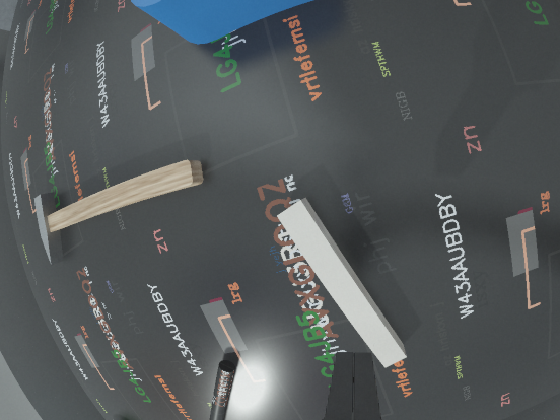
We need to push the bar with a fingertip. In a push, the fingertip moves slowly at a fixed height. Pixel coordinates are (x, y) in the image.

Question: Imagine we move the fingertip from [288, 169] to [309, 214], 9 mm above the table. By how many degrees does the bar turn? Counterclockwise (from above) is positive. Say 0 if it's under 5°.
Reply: 0
